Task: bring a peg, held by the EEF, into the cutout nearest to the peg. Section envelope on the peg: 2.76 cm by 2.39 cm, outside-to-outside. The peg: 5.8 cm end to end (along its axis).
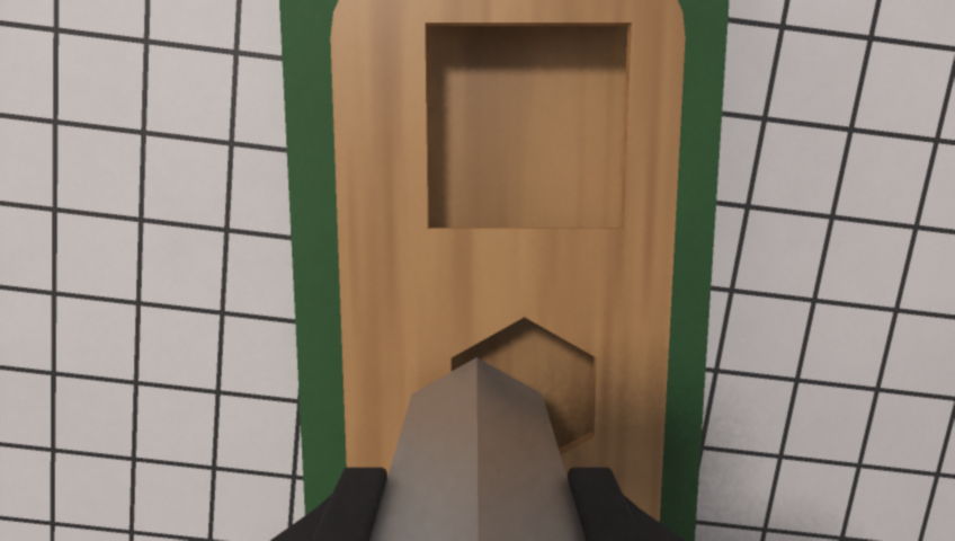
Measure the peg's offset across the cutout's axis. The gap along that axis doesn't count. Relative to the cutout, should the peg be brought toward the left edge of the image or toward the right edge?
It should be brought toward the right edge.

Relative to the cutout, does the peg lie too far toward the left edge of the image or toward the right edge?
It lies too far toward the left edge.

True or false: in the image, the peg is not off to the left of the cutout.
False

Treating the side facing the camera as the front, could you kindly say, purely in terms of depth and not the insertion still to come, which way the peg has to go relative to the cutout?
Toward the front
